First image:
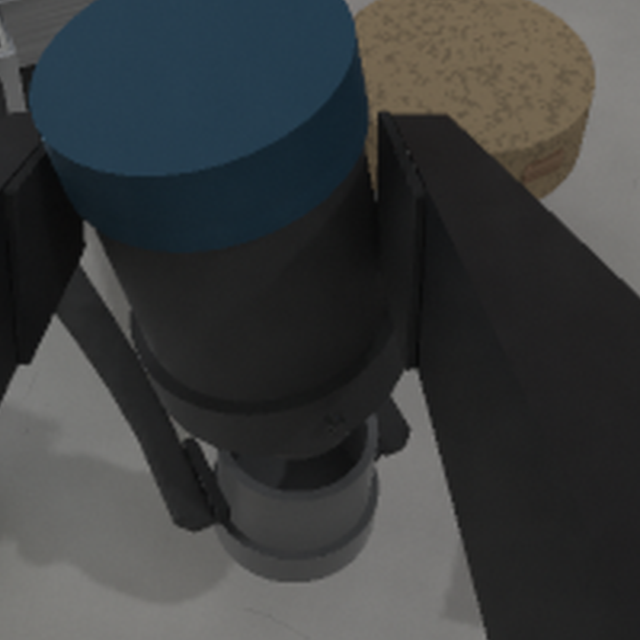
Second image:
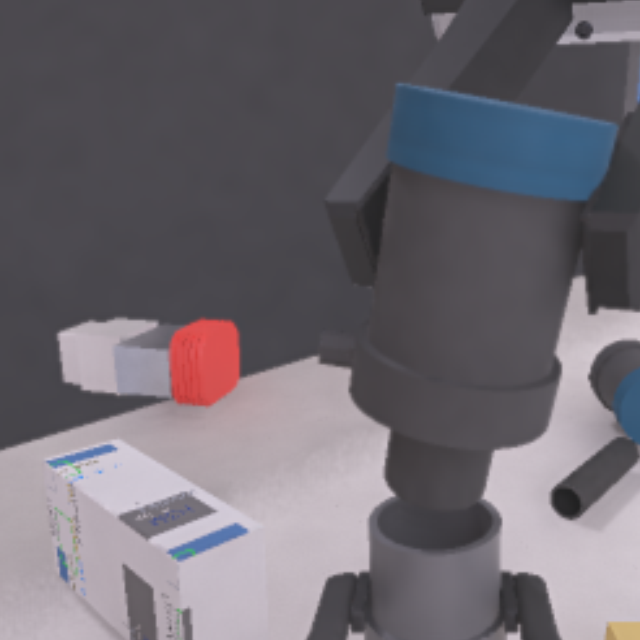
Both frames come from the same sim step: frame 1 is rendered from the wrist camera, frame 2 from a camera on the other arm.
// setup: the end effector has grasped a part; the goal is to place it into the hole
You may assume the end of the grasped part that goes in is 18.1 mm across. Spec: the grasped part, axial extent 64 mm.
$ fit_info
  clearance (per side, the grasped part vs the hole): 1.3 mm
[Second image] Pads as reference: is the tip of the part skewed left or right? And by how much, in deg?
left, 11°
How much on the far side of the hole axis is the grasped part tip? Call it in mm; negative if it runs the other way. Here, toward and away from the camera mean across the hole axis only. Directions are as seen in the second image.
0.3
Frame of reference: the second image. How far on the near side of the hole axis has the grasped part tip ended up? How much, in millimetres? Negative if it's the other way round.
-0.3
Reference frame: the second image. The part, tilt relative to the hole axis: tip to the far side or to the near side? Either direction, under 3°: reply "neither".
far side
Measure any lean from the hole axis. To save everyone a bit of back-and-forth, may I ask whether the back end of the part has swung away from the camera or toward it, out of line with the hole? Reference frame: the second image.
Toward
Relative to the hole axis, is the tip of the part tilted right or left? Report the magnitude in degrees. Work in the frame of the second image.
left, 10°
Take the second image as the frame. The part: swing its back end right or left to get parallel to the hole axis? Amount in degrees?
left, 10°
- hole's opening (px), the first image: (296, 430)
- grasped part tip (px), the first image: (299, 406)
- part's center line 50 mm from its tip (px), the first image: (220, 156)
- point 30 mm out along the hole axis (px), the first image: (301, 305)
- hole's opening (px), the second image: (435, 519)
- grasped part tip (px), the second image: (433, 483)
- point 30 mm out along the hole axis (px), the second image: (434, 357)
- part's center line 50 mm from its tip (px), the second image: (488, 200)
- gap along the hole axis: 6.9 mm
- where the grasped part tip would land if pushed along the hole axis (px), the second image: (433, 518)
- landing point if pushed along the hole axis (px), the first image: (298, 431)
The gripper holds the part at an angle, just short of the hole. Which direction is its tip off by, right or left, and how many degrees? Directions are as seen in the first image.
Right, 11 degrees
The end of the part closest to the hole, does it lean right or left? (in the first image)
It leans right.
